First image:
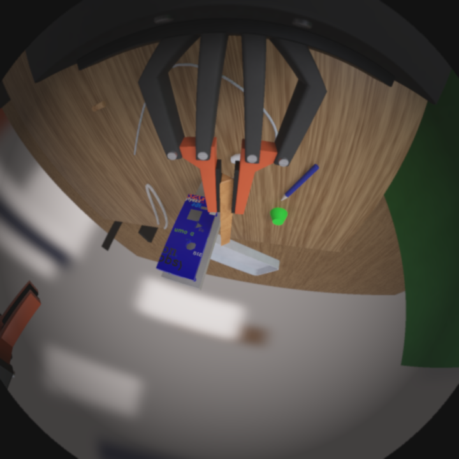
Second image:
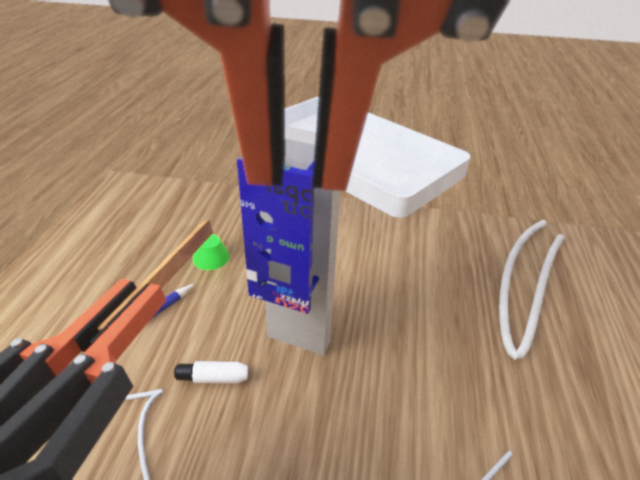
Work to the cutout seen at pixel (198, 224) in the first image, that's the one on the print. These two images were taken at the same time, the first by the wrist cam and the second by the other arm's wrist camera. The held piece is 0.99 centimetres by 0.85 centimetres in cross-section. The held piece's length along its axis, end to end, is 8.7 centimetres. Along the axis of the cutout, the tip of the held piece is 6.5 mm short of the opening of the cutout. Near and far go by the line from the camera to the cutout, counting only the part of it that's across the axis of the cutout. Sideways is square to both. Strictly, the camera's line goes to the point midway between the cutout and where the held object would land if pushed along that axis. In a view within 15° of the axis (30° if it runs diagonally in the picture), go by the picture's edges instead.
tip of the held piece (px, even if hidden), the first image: (224, 242)
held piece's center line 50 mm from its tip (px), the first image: (224, 213)
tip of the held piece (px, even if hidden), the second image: (207, 225)
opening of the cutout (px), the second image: (266, 254)
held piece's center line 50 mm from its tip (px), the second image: (155, 279)
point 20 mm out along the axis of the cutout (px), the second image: (250, 275)
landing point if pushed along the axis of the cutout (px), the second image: (213, 219)
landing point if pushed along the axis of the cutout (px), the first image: (224, 244)
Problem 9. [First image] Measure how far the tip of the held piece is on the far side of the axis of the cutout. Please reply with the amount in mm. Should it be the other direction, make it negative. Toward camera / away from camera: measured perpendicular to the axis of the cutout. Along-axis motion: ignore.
-28
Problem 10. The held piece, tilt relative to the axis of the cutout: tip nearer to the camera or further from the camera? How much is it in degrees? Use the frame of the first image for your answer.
0°
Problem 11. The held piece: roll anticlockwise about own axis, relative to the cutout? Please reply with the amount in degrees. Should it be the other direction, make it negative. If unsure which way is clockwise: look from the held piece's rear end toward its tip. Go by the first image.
10
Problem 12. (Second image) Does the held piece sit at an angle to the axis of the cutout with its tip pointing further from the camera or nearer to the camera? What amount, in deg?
0°
